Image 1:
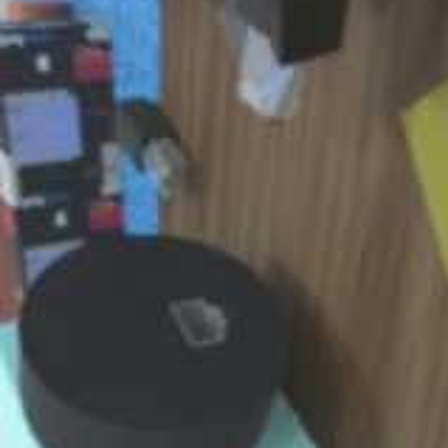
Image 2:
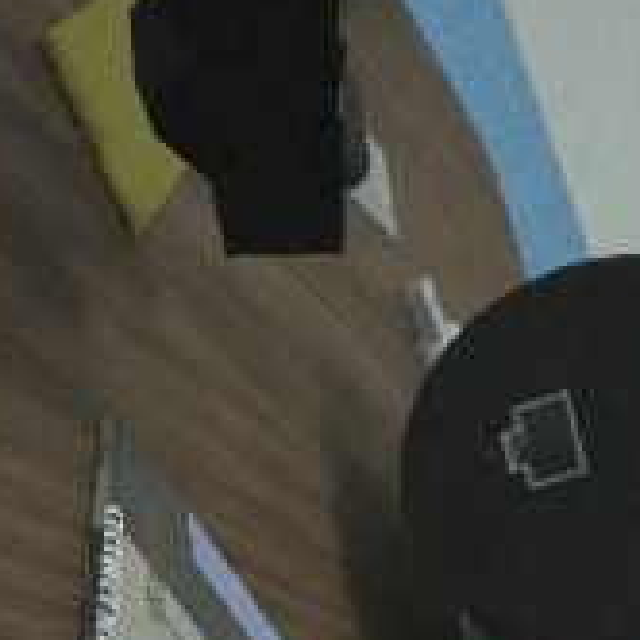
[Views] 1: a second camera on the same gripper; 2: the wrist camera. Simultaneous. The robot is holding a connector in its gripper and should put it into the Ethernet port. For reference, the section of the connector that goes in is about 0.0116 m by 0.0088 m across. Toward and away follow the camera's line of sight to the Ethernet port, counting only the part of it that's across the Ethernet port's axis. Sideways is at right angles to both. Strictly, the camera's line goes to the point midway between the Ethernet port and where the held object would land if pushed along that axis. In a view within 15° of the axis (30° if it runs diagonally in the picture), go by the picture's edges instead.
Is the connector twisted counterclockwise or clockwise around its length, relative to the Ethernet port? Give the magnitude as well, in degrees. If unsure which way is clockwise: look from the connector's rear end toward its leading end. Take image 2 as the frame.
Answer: 5° clockwise
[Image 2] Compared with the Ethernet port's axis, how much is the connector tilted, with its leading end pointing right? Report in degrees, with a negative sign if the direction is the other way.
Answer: 7
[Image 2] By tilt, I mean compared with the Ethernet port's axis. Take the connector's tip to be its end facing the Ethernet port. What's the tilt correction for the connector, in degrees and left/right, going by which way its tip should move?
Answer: 7° left
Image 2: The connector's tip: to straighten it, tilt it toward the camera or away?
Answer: Toward, by 8°.
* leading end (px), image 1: [265, 106]
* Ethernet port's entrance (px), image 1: [197, 322]
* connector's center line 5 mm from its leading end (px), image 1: [270, 80]
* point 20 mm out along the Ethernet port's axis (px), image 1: [209, 258]
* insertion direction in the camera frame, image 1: [-0.22, 0.70, 0.68]
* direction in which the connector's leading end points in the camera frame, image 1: [-0.22, 0.82, 0.53]
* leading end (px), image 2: [363, 205]
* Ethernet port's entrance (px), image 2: [548, 439]
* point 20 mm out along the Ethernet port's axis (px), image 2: [509, 366]
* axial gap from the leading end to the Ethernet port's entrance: 0.0579 m
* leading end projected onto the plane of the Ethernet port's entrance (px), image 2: [509, 450]
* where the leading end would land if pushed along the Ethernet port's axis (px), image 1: [220, 317]
